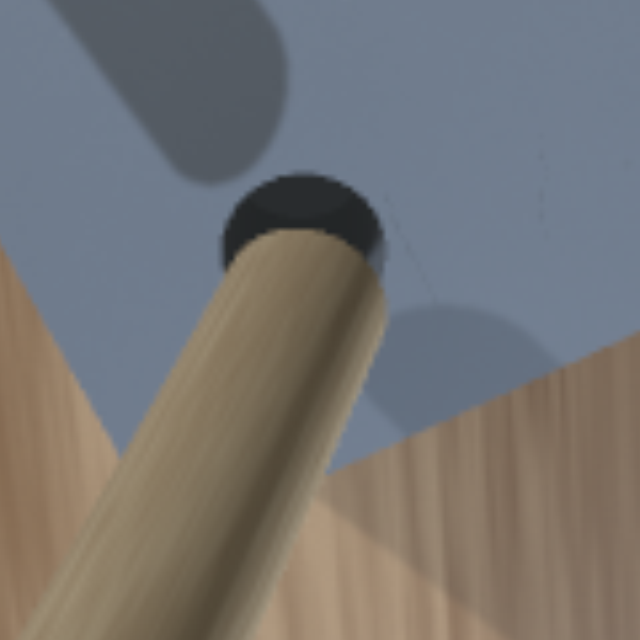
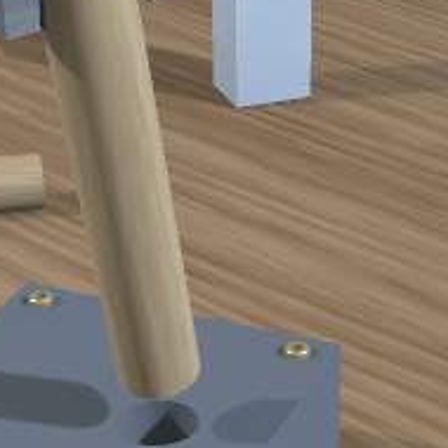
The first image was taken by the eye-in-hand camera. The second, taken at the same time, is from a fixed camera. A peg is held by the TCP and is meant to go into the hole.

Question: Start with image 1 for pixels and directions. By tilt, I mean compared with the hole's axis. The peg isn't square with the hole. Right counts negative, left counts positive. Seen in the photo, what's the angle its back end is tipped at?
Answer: 13°

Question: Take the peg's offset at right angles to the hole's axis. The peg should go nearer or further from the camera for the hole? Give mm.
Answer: Nearer, 0.7 mm.

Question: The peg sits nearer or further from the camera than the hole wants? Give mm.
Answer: Further, 0.7 mm.

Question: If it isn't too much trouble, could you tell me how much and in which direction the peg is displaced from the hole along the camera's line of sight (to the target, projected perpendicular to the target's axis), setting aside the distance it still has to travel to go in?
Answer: 0.7 mm away from the camera

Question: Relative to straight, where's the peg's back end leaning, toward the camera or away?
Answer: It's leaning away from the camera.

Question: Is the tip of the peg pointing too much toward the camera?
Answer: Yes

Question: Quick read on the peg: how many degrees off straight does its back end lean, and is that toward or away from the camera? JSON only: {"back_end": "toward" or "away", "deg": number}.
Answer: {"back_end": "away", "deg": 6}
